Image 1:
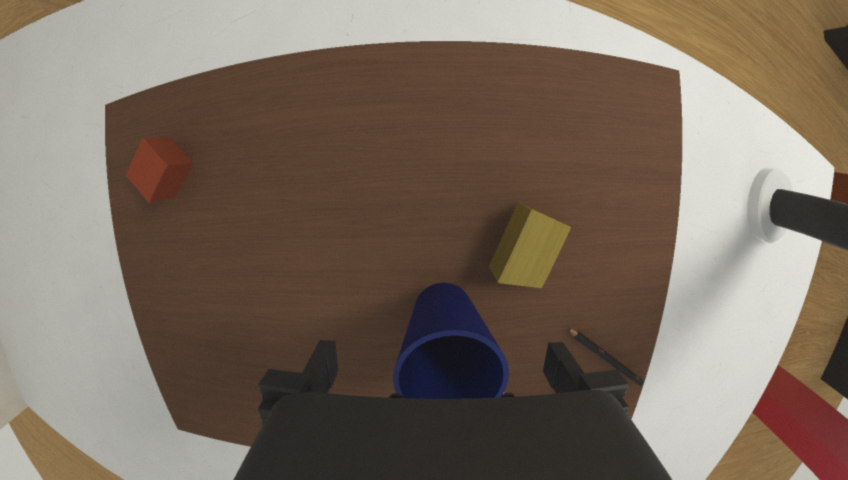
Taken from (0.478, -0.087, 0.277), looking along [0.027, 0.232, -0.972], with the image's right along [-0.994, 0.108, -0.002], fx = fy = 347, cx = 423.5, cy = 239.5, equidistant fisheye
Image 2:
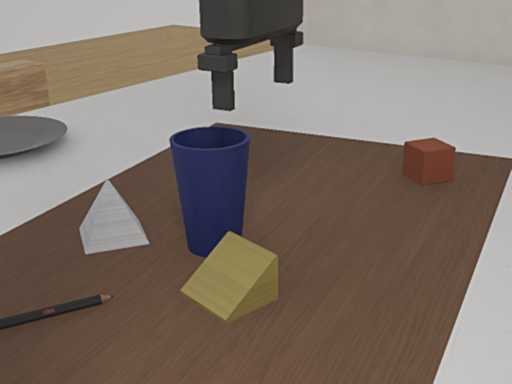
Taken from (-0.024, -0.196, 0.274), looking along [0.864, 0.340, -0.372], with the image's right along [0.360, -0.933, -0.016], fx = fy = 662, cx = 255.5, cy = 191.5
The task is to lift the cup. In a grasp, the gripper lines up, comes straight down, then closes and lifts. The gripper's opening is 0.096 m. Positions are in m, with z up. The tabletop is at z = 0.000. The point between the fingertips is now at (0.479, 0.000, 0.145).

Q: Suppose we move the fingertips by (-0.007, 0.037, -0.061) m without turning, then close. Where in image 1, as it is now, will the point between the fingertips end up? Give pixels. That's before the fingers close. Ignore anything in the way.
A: (454, 354)

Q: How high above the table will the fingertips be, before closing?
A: 0.083 m

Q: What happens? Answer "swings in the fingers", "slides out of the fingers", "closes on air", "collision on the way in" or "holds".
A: holds
